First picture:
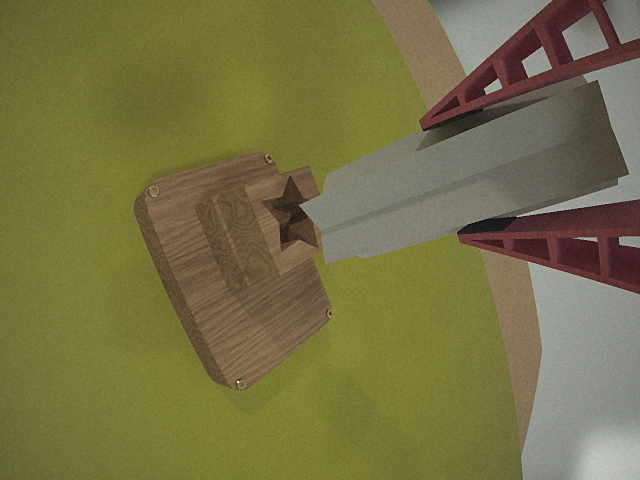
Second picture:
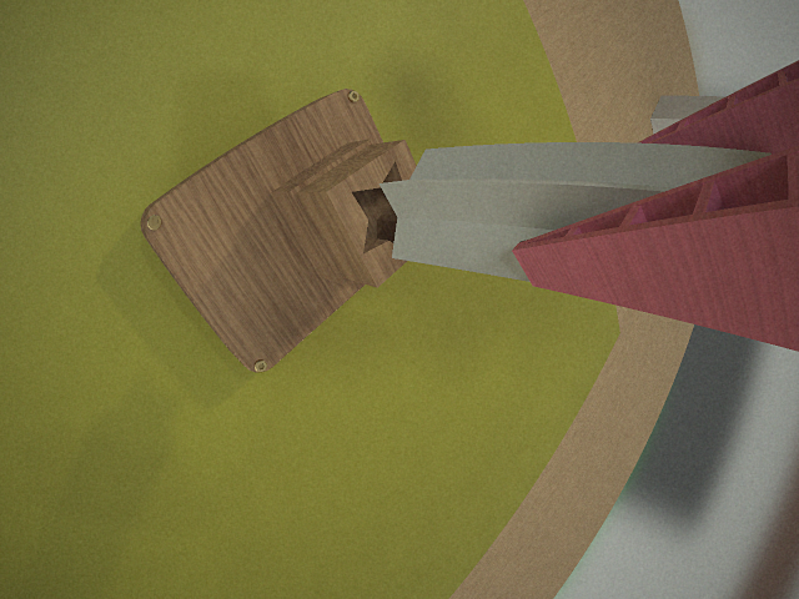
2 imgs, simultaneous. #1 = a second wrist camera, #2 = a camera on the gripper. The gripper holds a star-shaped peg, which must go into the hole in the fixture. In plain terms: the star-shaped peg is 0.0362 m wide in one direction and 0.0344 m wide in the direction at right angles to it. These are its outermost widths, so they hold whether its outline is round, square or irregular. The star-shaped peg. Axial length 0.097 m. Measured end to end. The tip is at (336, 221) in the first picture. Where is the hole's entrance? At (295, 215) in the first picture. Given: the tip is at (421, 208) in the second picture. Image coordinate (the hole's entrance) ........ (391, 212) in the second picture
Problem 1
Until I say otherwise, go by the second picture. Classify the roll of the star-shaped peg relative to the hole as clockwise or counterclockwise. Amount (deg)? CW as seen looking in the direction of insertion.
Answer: 0 degrees
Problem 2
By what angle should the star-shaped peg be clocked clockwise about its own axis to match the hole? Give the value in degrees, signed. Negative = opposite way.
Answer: 0
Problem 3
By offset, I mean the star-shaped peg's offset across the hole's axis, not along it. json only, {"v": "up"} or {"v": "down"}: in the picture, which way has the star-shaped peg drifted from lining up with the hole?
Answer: {"v": "up"}
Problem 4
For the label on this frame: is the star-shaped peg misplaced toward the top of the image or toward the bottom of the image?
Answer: Top
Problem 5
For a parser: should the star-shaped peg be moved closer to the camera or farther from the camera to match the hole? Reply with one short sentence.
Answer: It should be moved farther from the camera.
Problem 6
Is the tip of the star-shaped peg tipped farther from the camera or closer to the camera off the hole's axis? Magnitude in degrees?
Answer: 4 degrees closer
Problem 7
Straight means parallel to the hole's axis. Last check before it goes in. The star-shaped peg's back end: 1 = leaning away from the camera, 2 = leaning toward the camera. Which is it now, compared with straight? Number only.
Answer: 1
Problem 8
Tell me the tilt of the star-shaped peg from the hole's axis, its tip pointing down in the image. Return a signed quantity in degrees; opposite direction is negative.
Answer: 1
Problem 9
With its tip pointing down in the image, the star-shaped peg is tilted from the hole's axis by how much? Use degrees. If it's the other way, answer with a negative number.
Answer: 1
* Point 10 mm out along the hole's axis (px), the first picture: (311, 210)
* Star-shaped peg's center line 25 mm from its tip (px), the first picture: (391, 201)
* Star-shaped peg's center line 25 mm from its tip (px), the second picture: (487, 212)
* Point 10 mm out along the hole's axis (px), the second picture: (408, 213)
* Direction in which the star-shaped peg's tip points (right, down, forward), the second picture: [-0.69, -0.18, 0.70]
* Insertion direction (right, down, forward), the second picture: [-0.64, -0.20, 0.75]
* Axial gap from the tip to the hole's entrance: 26.3 mm
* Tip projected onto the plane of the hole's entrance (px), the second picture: (371, 206)
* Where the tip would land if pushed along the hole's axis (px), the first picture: (291, 234)
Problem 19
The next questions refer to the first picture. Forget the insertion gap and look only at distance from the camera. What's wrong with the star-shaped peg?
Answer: Too close to the camera.
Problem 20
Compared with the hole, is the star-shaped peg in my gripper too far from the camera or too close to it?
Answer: It's too close to the camera.
